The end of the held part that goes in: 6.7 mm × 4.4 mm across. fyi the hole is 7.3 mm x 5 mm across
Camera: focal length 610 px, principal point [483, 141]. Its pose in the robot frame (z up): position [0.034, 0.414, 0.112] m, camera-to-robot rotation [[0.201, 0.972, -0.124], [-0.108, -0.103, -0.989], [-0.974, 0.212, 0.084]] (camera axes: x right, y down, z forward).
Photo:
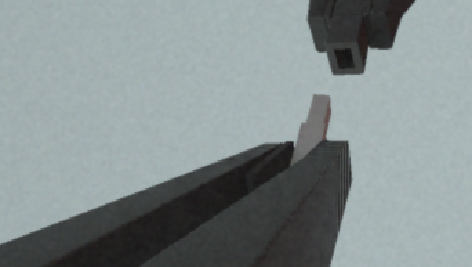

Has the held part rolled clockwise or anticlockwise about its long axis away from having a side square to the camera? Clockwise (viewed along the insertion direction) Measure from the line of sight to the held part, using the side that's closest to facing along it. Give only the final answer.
anticlockwise
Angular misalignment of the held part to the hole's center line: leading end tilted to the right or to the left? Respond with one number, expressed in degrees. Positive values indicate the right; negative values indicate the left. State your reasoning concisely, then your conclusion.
Leading end at [322, 103]
10 mm back along its center line: [316, 128]
If it were straight, that would be at [316, 128]
The difference has a component of 0.0 px to the right
At about 3.93 px/mm, that's 0.0 / 3.93 = 0.0 mm
Its back end leans asin(0.0 / 10) = 0° that way
Final answer: 0
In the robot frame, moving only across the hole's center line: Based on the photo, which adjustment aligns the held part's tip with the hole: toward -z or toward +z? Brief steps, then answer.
Move to the right ≈ 3.1 mm, along [0.37, -0.37, -0.85]
Move further from the camera ≈ -3.3 mm, along [0.50, -0.69, 0.52]
z: 3.1 × -0.85 + -3.3 × 0.52 = -4.4 mm
Final answer: -z
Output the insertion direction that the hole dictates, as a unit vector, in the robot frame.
[-0.78, -0.62, -0.07]
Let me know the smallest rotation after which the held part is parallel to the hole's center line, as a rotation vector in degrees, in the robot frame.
[0, 0, 0]
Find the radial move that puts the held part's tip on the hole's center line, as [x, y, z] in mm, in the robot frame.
[-0.5, 1.1, -4.3]
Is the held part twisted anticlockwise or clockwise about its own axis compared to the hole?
clockwise
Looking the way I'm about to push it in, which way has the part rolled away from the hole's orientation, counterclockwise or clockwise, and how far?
Clockwise, 9°.
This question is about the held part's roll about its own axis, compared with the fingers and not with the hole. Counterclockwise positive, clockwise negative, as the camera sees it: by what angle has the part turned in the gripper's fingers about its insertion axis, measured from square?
-9°
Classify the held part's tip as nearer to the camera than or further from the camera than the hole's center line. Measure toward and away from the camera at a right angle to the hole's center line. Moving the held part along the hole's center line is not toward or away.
further
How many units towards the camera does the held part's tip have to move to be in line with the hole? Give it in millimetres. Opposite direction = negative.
3.3
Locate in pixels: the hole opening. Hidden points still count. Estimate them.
[344, 58]
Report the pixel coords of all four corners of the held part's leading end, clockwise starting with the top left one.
[313, 93], [330, 95], [331, 113], [315, 111]
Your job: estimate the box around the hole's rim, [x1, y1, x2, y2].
[333, 48, 355, 69]
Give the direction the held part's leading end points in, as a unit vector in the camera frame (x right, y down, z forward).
[-0.02, -0.71, 0.70]
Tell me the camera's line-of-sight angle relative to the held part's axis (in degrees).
44 degrees
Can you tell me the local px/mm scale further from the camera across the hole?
2.7
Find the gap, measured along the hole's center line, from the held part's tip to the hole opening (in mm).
17.1 mm
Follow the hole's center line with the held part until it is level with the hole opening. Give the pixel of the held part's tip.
[332, 64]
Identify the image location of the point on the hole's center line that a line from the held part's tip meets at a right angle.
[335, 97]
